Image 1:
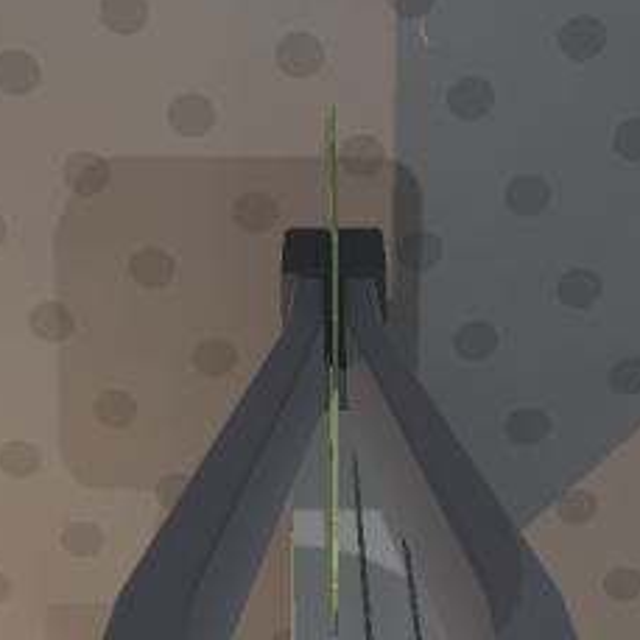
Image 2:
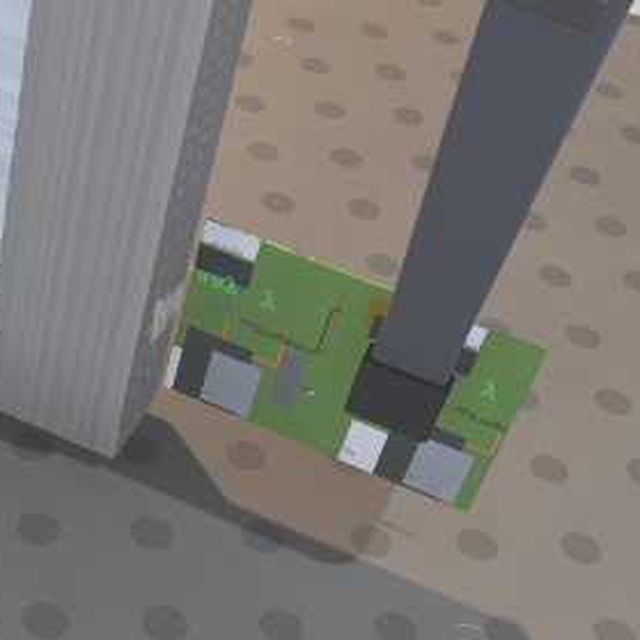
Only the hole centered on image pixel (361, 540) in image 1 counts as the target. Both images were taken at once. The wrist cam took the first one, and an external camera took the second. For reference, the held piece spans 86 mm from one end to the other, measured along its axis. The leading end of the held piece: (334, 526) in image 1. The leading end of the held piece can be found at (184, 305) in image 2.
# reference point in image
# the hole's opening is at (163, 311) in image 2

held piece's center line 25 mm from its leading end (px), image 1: (334, 428)
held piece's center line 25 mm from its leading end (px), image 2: (274, 342)
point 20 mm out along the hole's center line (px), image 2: (235, 340)
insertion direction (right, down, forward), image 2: [-0.90, -0.39, 0.20]
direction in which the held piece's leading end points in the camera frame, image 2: [-0.90, -0.40, 0.20]
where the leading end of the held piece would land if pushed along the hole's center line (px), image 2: (171, 300)
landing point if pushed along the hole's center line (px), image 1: (334, 540)
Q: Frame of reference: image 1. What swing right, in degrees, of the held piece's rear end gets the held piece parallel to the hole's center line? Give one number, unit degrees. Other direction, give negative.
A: 0
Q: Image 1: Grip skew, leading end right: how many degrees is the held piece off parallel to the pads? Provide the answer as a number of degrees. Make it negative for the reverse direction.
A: -1
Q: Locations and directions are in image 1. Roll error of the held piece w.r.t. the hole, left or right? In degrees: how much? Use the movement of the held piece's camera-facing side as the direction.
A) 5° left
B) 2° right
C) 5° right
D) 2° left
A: D
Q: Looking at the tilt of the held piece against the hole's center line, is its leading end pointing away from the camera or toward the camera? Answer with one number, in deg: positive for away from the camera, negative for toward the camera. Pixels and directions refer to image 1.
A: 0
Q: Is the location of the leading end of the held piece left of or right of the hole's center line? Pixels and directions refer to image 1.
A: left
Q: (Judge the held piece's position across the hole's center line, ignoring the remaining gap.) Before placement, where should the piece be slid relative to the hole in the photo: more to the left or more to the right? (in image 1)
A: It should be slid more to the right.
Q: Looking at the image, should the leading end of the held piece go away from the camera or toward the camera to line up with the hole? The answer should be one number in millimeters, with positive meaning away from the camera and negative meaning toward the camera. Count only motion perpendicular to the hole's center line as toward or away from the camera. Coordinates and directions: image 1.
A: -0.1
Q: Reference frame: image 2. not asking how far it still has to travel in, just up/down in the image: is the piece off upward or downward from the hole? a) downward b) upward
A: b
